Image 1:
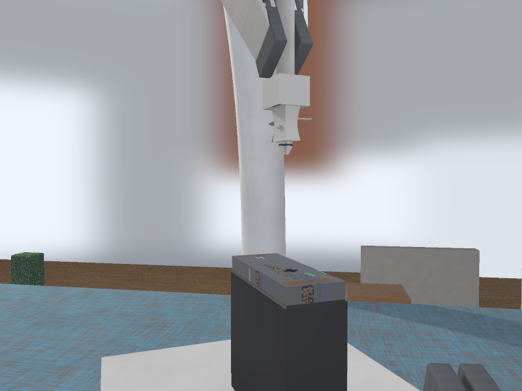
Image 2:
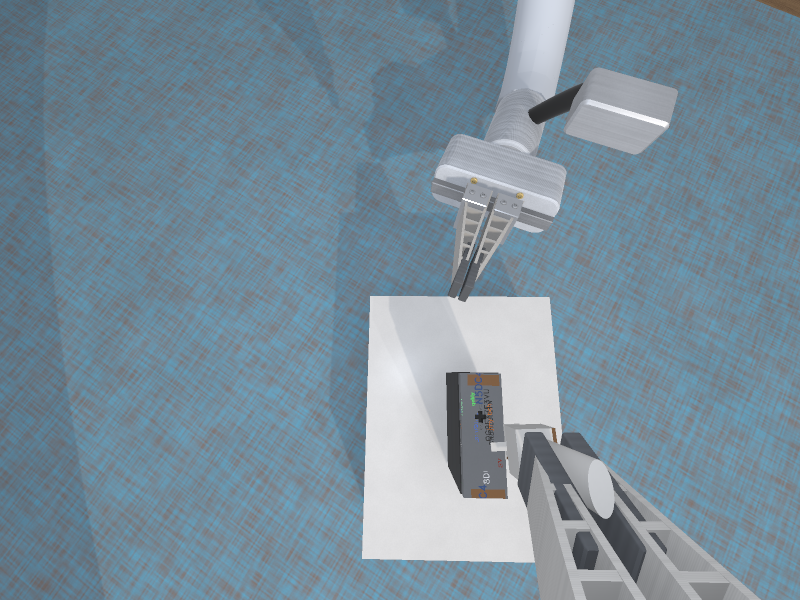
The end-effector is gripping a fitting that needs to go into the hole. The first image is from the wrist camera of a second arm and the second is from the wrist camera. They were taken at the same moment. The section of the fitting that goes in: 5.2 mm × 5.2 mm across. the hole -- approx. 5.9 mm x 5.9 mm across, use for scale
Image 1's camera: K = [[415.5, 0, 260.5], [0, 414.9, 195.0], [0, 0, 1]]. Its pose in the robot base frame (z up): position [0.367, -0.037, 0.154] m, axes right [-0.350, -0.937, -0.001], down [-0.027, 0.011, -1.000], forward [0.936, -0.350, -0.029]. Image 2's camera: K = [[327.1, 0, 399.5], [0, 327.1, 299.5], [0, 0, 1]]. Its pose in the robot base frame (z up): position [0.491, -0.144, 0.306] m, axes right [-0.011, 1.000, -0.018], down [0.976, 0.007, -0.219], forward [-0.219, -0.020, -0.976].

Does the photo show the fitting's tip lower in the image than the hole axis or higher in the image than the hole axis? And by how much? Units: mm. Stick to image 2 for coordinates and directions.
3 mm lower
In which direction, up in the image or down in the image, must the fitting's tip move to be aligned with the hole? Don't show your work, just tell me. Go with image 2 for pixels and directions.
up
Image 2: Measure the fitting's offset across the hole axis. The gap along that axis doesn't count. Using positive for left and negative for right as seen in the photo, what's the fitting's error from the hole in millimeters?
-1 mm
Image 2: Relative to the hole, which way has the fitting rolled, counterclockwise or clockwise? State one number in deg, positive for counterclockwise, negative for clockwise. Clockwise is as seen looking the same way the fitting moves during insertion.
2.5
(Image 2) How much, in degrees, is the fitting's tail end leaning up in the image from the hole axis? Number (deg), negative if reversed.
1.3
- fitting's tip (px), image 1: [285, 154]
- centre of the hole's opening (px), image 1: [291, 270]
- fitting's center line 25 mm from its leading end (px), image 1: [285, 89]
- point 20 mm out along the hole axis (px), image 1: [291, 219]
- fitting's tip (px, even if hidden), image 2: [508, 439]
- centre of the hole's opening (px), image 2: [480, 416]
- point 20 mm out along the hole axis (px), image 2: [489, 422]
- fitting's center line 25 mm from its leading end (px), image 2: [533, 452]
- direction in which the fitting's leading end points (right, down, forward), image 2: [0.00, 0.24, 0.97]
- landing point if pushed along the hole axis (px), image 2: [482, 422]
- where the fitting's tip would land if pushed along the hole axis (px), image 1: [285, 269]
